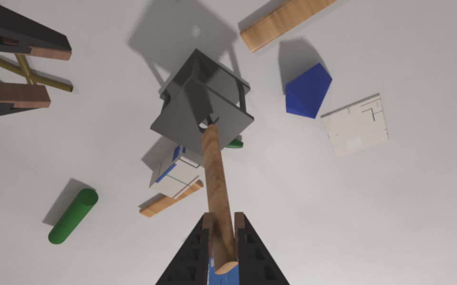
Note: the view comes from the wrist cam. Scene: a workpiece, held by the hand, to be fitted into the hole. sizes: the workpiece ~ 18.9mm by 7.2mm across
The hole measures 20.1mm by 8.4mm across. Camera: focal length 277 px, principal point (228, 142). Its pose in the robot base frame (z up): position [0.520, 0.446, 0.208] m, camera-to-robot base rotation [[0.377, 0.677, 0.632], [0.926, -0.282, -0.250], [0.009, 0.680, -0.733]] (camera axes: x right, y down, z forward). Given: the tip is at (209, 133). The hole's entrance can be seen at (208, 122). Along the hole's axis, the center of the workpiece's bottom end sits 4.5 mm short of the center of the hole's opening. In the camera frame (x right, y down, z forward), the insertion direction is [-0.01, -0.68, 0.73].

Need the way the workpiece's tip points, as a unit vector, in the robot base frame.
[-0.14, -0.08, -0.99]
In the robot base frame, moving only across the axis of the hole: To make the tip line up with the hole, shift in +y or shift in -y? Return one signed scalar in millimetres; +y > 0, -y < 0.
2.2
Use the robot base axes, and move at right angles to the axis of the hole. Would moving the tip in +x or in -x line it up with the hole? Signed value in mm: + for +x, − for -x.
-6.1
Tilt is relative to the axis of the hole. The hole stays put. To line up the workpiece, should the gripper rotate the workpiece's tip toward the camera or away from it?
Rotate the tip 5° away from the camera.
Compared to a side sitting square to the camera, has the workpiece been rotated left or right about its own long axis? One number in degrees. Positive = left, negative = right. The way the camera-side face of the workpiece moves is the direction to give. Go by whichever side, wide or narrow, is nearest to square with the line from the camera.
-29
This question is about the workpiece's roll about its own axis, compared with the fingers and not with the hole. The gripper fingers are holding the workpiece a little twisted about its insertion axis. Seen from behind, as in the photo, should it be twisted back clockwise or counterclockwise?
Counterclockwise
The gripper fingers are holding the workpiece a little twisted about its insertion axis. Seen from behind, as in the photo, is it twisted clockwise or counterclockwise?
Clockwise
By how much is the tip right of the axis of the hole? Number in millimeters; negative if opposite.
0.9
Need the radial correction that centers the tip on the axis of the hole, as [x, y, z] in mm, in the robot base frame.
[-6.1, 2.2, 0.0]
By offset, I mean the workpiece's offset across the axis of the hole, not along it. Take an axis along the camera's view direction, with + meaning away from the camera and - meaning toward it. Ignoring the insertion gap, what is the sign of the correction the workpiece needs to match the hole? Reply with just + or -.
-
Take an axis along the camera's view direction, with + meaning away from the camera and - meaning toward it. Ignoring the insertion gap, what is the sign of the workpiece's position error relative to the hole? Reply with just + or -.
+
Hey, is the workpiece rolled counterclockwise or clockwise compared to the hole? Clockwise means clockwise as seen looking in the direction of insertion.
counterclockwise
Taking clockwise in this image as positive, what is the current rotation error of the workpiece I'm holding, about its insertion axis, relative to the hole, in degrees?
-13°
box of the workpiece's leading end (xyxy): [201, 124, 217, 141]
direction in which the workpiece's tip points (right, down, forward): [-0.14, -0.74, 0.65]
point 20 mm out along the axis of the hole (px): (207, 140)
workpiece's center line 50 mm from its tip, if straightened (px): (205, 185)
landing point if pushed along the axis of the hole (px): (209, 129)
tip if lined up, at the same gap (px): (208, 126)
